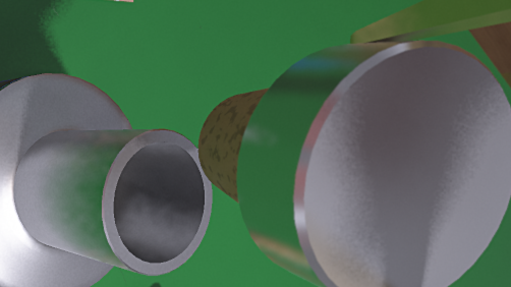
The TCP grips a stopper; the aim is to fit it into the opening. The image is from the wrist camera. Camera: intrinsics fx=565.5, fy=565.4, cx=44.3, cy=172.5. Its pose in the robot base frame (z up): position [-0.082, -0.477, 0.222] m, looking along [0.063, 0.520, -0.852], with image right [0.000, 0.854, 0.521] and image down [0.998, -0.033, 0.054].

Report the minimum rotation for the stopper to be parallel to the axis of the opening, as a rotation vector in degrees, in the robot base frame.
[-16, -7, 0]
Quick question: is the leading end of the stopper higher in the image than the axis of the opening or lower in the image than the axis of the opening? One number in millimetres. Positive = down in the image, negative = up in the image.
-16.1
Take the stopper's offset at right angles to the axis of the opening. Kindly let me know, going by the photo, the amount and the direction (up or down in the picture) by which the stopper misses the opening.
Up, 16.1 mm
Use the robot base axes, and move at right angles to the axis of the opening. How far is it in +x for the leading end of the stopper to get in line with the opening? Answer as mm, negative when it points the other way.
15.6
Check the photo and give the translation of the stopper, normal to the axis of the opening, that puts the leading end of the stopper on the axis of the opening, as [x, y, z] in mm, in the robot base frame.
[15.6, -5.8, 0.0]
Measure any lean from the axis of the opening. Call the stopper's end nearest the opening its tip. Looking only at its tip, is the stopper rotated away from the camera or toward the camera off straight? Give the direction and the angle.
Away from the camera, 16°
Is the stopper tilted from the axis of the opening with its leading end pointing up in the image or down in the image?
Up
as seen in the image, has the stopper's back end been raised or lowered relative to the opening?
it's been lowered.
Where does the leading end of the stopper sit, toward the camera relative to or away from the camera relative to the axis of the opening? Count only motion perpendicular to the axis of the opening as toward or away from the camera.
Away
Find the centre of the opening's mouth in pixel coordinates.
(161, 202)
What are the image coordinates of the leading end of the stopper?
(243, 144)
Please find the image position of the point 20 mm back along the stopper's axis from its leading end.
(301, 156)
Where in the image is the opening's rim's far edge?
(204, 204)
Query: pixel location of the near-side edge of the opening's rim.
(113, 200)
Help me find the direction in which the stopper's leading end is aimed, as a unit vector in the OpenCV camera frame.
[-0.26, -0.18, 0.95]
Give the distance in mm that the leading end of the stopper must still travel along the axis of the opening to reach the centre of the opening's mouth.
21.0 mm
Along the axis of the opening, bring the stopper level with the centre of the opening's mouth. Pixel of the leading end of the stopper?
(178, 143)
